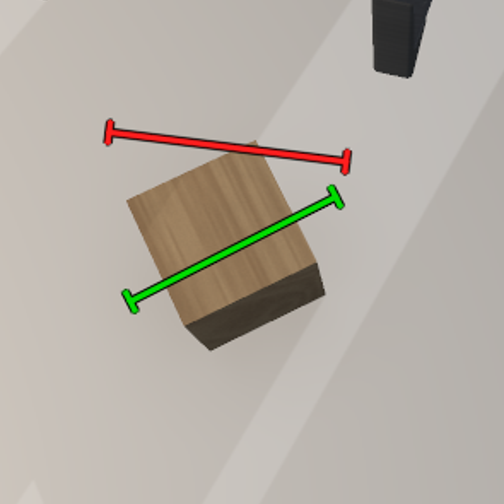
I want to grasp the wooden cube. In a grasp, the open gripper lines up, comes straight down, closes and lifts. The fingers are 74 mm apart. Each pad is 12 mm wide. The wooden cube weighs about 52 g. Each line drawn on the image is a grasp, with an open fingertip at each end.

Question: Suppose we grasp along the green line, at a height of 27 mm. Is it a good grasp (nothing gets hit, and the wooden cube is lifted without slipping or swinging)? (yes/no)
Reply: yes
